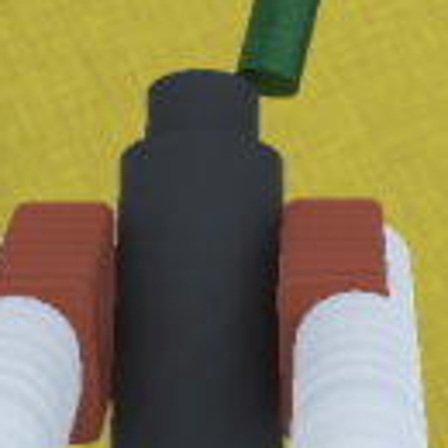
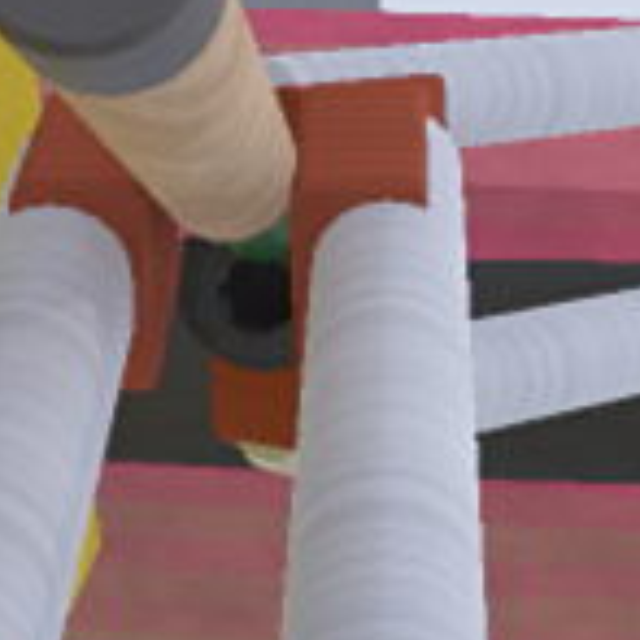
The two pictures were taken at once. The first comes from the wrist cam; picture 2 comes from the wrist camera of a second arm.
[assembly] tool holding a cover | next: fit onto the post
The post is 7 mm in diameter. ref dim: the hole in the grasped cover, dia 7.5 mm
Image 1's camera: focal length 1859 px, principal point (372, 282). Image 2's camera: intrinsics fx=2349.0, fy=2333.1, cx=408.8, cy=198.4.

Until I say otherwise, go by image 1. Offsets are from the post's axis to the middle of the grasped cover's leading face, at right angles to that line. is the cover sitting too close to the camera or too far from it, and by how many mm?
too far from the camera, 2 mm
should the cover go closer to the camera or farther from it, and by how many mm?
closer to the camera, 2 mm
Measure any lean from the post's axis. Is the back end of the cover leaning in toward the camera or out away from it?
toward
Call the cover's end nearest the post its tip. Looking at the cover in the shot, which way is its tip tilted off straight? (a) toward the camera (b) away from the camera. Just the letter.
b
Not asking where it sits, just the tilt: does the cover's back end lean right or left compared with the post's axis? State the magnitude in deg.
Right, 12°
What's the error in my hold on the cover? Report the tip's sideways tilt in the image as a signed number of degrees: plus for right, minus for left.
-12°
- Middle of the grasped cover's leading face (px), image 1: (203, 92)
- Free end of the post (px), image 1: (266, 83)
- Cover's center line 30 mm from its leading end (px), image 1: (199, 363)
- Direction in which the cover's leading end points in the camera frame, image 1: [-0.02, -0.94, 0.34]
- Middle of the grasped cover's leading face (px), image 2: (257, 296)
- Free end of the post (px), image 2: (260, 224)
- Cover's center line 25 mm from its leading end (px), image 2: (277, 262)
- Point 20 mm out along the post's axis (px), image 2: (274, 246)
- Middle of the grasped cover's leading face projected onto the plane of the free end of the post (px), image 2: (256, 294)
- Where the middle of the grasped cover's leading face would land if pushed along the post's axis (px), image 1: (207, 75)
